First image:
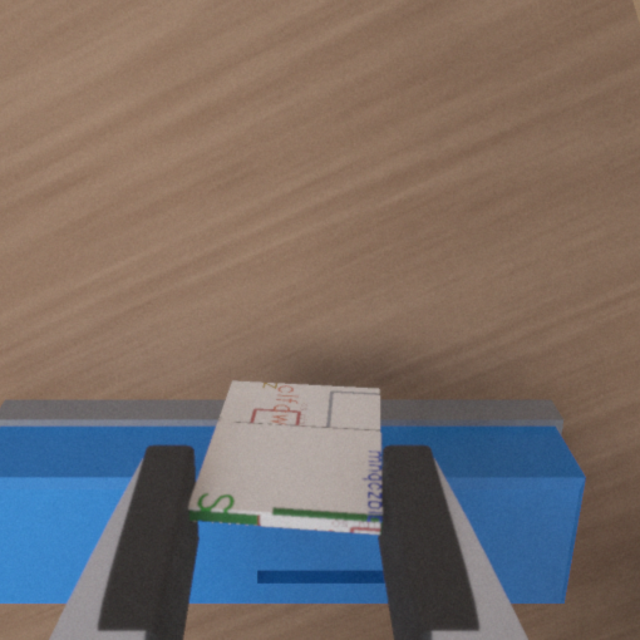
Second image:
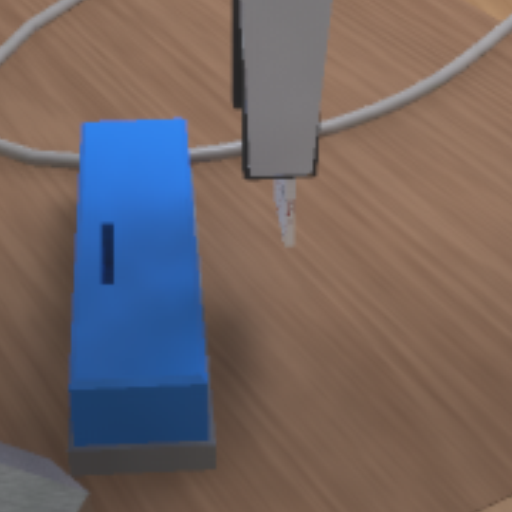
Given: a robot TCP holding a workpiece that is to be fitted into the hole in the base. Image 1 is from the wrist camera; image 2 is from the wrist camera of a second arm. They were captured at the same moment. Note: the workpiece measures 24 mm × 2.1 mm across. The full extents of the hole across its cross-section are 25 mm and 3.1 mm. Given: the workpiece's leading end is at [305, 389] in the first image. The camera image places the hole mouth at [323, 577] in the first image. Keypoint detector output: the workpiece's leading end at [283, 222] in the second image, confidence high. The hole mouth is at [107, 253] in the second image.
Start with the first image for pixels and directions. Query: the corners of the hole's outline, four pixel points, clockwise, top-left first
[257, 570], [390, 570], [389, 583], [257, 583]

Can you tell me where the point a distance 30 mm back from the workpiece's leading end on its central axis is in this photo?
[285, 511]

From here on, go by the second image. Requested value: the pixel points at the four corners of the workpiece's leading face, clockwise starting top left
[274, 200], [283, 199], [293, 247], [284, 247]

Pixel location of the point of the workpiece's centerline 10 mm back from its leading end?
[284, 185]

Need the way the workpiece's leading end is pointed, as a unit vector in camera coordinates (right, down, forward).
[0.02, 0.86, 0.52]

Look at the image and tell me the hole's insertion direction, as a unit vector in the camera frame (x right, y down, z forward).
[0.02, 0.80, 0.60]

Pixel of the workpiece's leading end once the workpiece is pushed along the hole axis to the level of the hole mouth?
[283, 236]

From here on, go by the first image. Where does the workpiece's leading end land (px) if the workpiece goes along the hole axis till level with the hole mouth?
[304, 377]

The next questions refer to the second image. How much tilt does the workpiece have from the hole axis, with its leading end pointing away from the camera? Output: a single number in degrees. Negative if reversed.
-6

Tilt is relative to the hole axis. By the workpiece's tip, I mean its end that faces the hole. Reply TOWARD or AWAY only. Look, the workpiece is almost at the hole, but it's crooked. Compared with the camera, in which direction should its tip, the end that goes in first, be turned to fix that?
AWAY

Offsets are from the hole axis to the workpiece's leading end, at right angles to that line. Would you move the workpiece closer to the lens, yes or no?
Yes

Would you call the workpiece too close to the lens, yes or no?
No

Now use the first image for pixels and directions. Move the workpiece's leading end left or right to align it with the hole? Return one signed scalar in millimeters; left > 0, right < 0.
-1.5

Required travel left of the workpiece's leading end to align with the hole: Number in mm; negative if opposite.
-1.5
